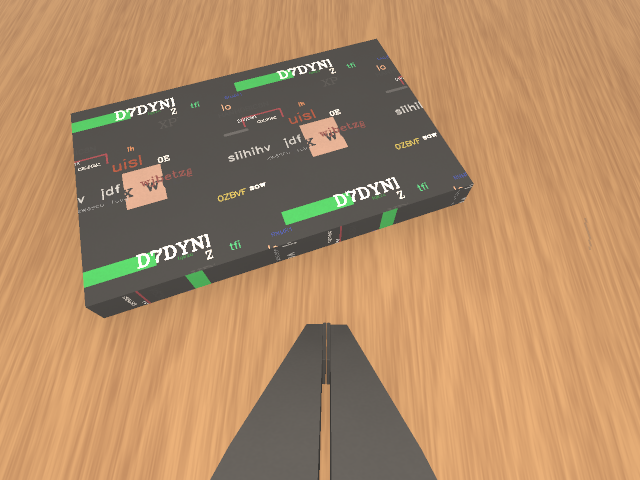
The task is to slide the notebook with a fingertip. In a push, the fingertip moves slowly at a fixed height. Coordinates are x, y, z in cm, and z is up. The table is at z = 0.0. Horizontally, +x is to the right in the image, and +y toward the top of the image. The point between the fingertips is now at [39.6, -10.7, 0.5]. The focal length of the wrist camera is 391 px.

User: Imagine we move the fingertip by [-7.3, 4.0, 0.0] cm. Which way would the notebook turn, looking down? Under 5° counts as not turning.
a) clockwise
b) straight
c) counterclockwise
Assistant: a

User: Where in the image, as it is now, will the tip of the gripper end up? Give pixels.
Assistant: [135, 231]

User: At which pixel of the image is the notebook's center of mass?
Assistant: [261, 156]

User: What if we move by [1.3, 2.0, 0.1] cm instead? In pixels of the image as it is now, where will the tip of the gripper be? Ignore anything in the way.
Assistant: [363, 276]

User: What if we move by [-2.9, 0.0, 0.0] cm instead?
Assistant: [239, 333]

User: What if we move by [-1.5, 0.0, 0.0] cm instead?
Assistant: [283, 333]
